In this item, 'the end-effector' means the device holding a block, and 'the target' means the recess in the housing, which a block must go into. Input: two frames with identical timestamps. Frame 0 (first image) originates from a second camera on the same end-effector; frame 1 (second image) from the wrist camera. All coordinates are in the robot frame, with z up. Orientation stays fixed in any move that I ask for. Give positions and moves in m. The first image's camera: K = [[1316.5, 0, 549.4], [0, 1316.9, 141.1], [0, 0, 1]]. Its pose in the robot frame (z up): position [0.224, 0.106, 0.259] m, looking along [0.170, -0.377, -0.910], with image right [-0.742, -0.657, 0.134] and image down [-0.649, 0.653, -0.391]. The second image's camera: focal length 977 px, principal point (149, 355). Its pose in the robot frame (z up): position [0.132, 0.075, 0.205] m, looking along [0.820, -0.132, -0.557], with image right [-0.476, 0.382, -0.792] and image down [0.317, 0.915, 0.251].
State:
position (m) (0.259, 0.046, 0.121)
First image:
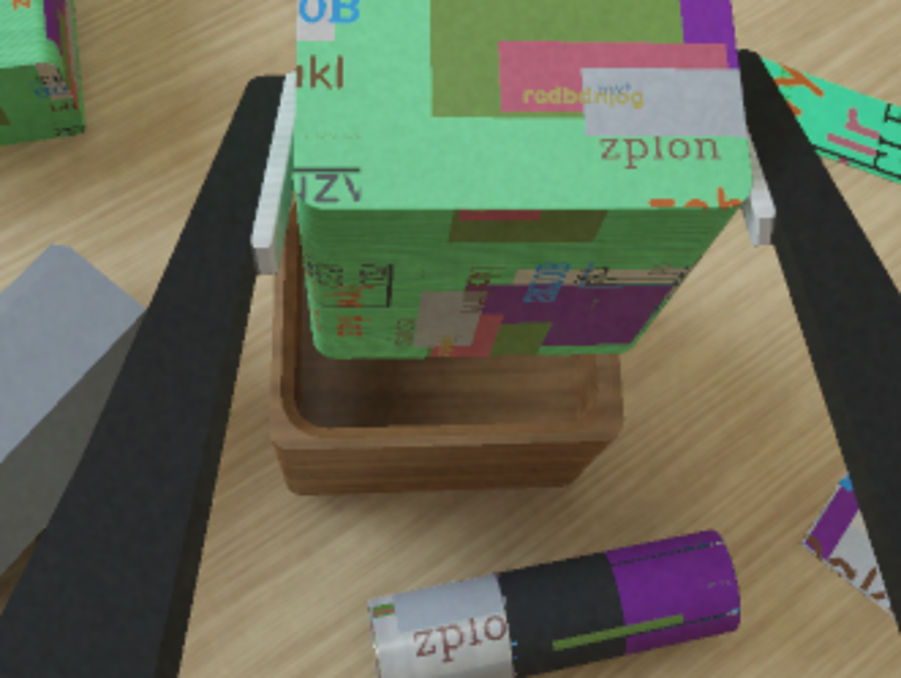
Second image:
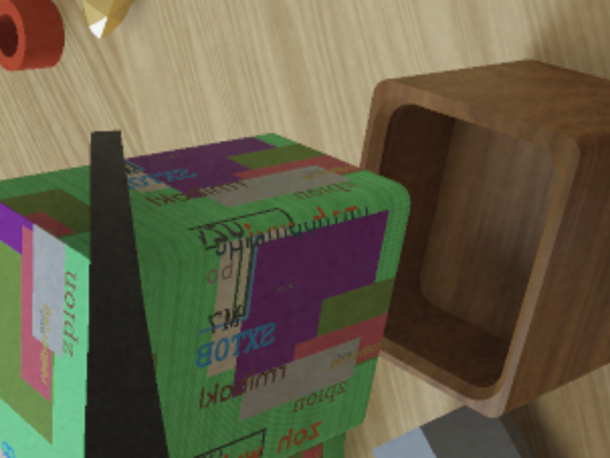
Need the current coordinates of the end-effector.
(0.259, 0.046, 0.121)
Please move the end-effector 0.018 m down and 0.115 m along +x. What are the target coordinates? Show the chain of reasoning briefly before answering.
Now at (0.259, 0.046, 0.121)
Move by (0.115, 0.000, -0.018)
x: 0.259 + 0.115 = 0.374
y: 0.046 + 0.000 = 0.046
z: 0.121 - 0.018 = 0.103
=> (0.374, 0.046, 0.103)
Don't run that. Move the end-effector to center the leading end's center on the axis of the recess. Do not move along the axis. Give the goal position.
(0.261, 0.047, 0.121)
